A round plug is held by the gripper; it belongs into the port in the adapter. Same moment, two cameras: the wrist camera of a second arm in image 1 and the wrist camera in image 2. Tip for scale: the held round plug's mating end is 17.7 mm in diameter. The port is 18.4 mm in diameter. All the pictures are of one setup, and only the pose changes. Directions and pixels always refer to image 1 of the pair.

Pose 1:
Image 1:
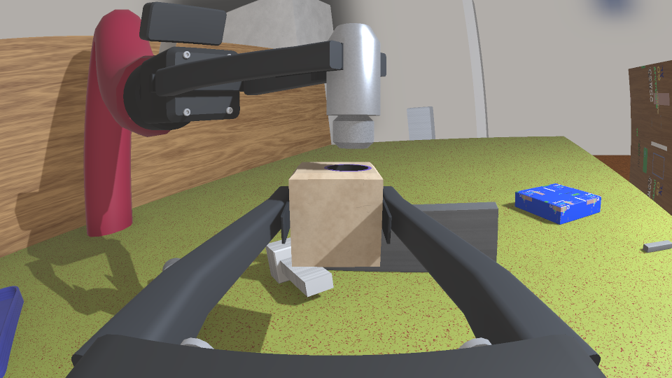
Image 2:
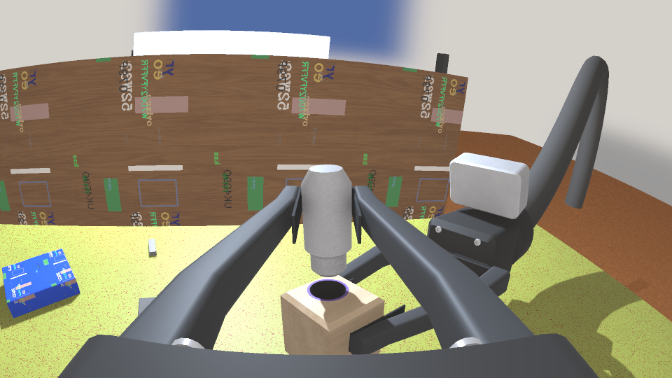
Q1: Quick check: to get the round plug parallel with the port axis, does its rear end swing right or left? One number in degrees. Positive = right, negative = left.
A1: 0
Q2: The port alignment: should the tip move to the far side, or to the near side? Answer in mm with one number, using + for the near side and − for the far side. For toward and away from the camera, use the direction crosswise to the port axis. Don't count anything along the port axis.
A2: -2.4
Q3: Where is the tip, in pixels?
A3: (353, 147)
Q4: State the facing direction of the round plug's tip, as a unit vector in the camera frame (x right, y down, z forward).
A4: [0.00, 0.98, 0.18]

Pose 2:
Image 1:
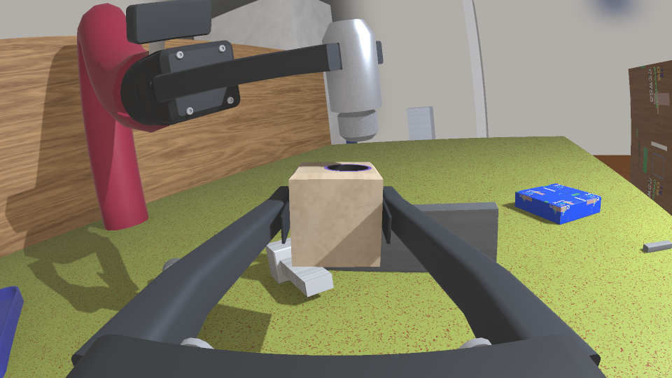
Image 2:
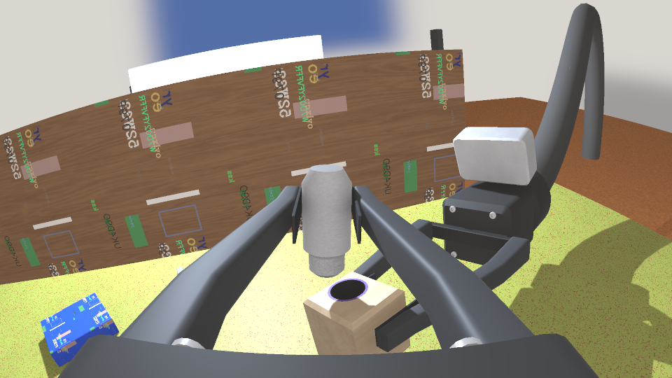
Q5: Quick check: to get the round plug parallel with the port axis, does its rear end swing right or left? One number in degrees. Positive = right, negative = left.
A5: 6
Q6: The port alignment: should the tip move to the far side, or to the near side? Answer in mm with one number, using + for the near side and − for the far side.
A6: 6.6
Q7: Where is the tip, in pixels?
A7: (359, 138)
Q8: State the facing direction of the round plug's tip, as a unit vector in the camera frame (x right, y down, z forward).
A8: [0.12, 0.93, 0.36]

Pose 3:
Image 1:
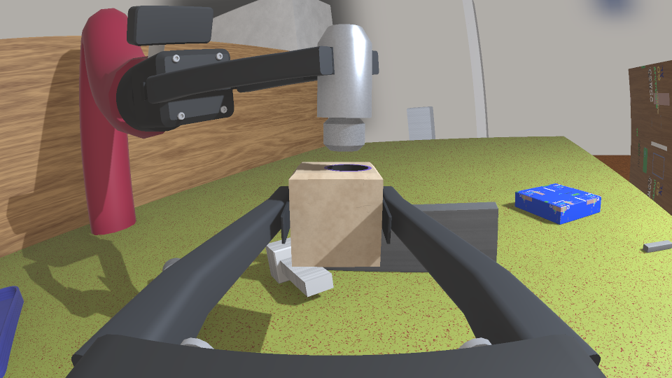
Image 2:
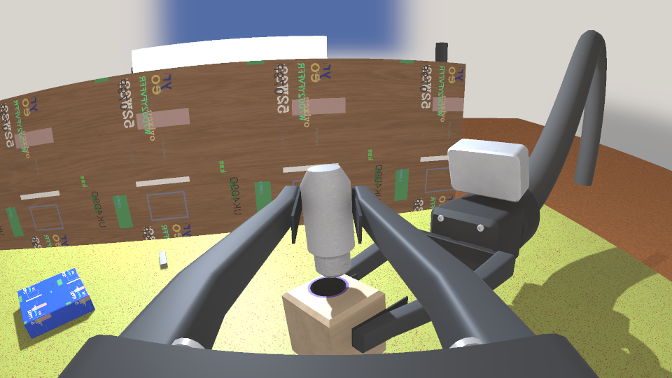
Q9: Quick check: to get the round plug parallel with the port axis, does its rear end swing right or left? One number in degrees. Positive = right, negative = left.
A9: 0
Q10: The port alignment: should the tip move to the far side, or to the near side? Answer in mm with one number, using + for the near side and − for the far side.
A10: -3.1
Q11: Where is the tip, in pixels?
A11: (344, 149)
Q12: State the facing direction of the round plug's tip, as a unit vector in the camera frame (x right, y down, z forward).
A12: [-0.01, 0.98, 0.22]

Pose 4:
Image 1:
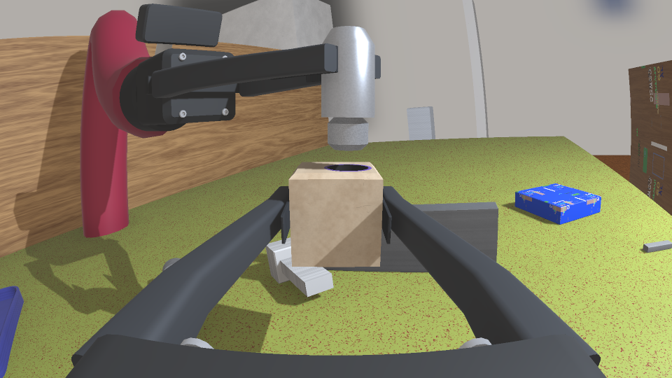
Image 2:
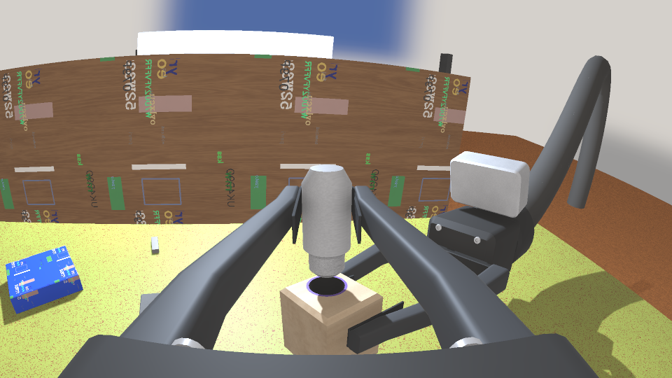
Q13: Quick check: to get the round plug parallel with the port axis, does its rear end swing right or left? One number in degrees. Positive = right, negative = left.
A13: 0
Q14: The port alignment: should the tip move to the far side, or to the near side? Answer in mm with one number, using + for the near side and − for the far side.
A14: 0.0
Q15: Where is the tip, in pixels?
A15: (347, 149)
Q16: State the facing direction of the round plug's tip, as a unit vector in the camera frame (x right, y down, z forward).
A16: [0.00, 0.98, 0.21]

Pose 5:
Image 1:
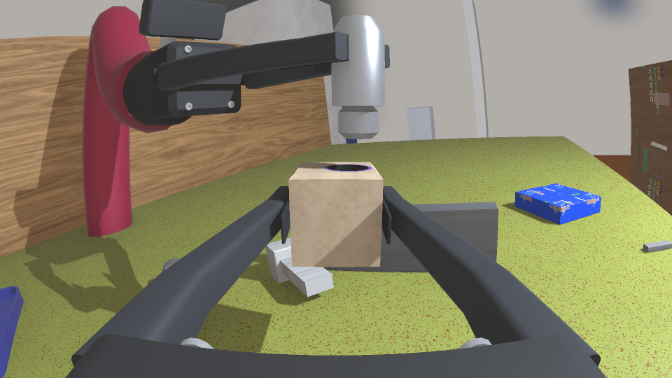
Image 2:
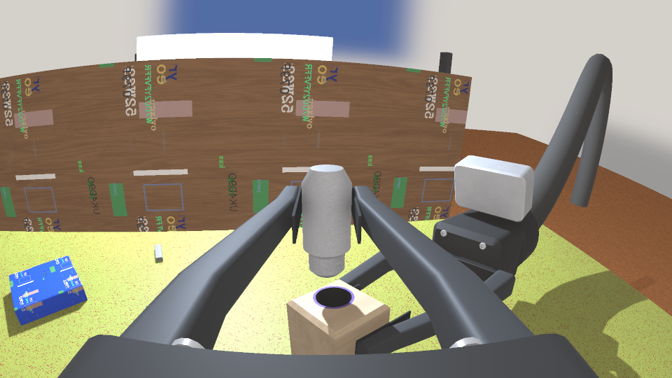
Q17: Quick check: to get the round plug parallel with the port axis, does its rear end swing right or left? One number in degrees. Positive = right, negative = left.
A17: 1
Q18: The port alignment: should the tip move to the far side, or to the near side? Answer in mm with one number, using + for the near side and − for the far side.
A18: 0.5
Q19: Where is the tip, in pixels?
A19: (358, 137)
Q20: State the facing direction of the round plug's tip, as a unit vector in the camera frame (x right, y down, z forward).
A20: [0.01, 0.97, 0.23]

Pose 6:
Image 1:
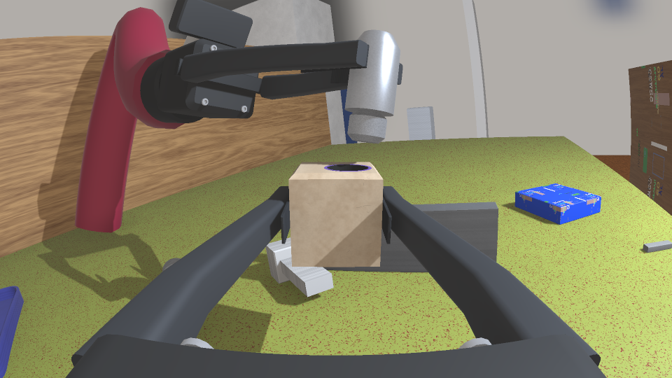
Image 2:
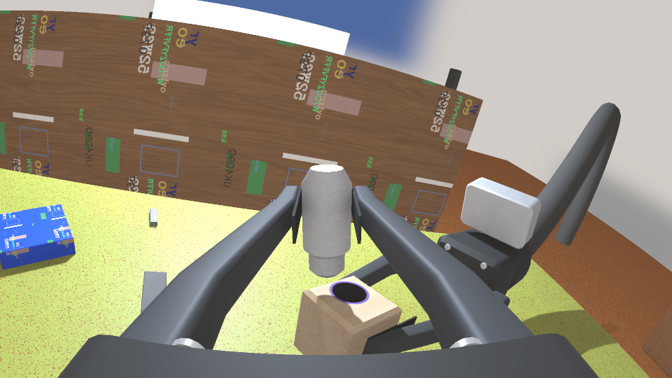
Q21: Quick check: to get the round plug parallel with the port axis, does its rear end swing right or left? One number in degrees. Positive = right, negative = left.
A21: -7
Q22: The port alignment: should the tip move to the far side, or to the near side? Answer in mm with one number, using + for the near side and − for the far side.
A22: 11.1
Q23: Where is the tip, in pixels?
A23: (365, 141)
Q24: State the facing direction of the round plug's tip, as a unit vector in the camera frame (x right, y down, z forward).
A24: [-0.12, 0.99, 0.09]
